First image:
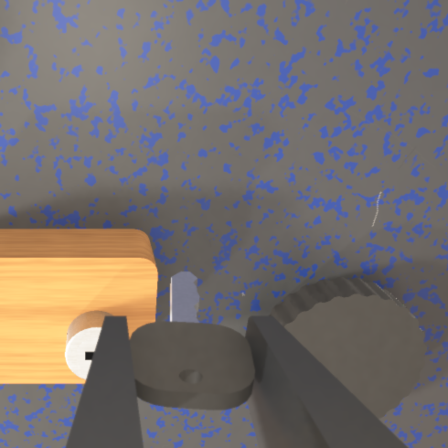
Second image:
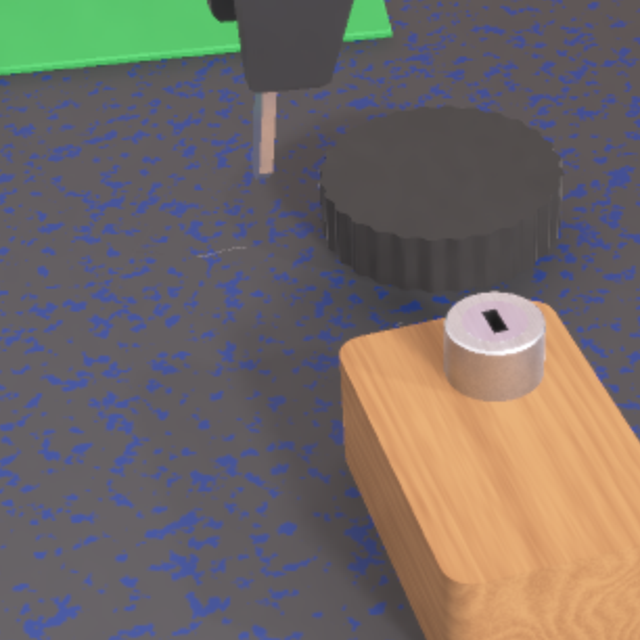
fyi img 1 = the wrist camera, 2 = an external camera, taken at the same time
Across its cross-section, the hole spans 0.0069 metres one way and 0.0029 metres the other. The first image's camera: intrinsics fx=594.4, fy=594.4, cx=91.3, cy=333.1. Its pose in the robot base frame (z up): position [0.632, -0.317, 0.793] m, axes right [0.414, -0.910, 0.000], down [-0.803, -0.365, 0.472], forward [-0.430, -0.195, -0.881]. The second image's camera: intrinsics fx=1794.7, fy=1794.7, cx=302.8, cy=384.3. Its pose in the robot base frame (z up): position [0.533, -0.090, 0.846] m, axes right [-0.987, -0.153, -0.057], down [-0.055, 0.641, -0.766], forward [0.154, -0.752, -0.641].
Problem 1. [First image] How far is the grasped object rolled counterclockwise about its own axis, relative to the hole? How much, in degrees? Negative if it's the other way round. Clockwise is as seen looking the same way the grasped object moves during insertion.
0.0
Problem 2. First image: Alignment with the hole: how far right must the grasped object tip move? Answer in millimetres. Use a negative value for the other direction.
-25.6
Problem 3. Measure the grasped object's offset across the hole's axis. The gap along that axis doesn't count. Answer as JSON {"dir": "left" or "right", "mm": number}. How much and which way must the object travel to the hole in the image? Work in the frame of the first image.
{"dir": "left", "mm": 25.6}
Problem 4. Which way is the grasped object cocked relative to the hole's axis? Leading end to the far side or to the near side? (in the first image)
Near side
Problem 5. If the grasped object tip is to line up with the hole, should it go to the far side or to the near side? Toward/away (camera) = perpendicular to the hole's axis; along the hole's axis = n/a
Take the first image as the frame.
Far side
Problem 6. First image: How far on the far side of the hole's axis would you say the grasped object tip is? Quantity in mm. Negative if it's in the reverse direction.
-34.5
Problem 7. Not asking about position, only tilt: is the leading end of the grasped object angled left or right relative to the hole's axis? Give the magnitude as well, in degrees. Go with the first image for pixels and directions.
6.9 deg right
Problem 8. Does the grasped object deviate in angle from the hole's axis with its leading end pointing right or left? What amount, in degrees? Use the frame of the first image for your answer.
6.9 deg right
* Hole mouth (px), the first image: (96, 355)
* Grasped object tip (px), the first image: (185, 276)
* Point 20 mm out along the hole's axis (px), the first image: (97, 392)
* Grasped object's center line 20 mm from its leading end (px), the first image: (187, 322)
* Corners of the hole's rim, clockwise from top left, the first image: (85, 351), (108, 351), (108, 360), (85, 360)
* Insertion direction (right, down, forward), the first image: [0.00, -0.47, 0.88]
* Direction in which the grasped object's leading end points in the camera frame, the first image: [0.11, -0.54, 0.83]
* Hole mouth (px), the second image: (494, 321)
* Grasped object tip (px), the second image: (261, 175)
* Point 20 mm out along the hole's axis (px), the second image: (496, 233)
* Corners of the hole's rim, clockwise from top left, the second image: (481, 312), (495, 308), (508, 330), (494, 333)
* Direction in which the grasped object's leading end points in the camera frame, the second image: [-0.05, 0.71, 0.70]
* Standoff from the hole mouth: 29.0 mm
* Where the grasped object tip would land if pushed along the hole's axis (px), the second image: (272, 302)
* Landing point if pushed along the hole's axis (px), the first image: (170, 234)
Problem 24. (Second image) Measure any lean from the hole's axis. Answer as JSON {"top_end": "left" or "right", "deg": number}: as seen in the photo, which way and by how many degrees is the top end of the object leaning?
{"top_end": "right", "deg": 6.2}
